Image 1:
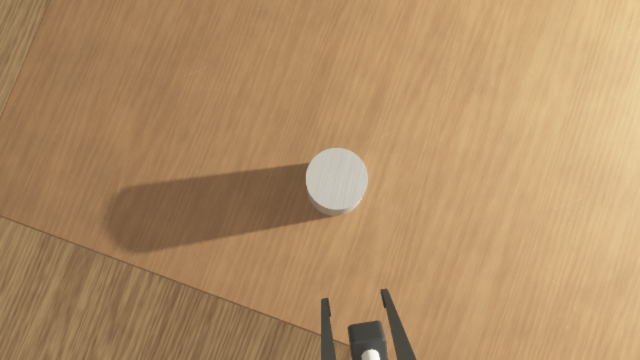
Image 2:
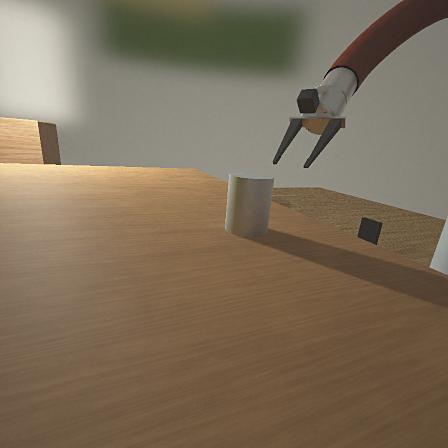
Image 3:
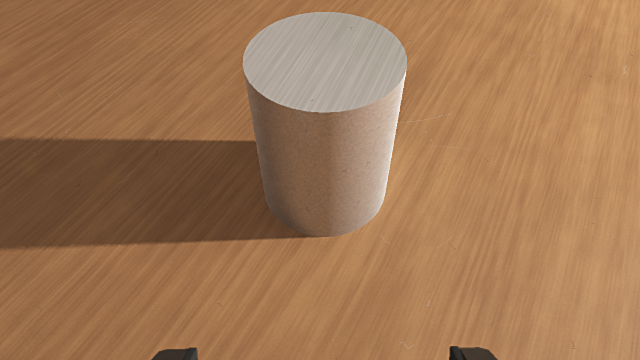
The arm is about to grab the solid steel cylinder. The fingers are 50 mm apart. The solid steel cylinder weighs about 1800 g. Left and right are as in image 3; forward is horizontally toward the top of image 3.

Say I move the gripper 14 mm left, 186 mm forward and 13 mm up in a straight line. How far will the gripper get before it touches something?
All the way
